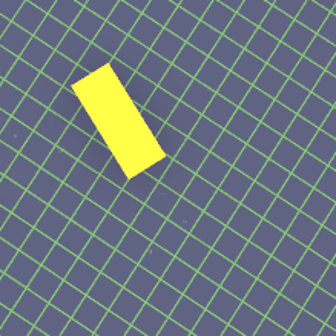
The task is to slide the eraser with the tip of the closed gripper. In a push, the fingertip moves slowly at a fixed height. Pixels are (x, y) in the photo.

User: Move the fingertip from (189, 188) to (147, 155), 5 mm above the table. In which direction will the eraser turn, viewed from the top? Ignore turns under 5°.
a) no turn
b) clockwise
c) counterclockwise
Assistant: a
